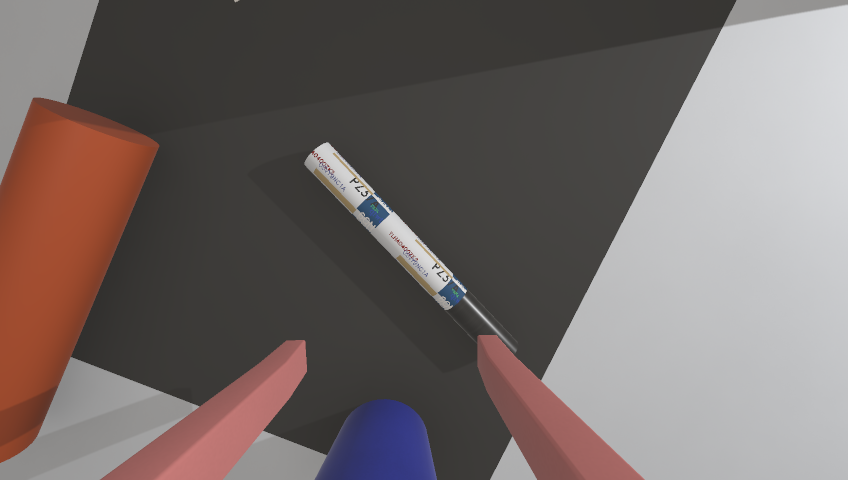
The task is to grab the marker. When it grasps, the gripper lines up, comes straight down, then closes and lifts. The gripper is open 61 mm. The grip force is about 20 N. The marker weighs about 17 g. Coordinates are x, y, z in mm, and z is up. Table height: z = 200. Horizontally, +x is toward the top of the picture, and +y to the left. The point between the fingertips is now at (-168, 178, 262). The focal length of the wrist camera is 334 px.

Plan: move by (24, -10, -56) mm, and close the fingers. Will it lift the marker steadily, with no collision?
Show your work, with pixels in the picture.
Open fingertips: (359, 259) and (477, 257)
Their height above the table: 6 mm
Way in: clear.
The fingers overlap it by 10 mm from their tips.
Width at the pads: 31 mm
Once gripped, the pads press on it head-on.
Weight: about 17 g
Center of mass: (416, 257), 1 mm horizontally from the middle of where it's gripped
The pads can hold that.
Answer: Yes.
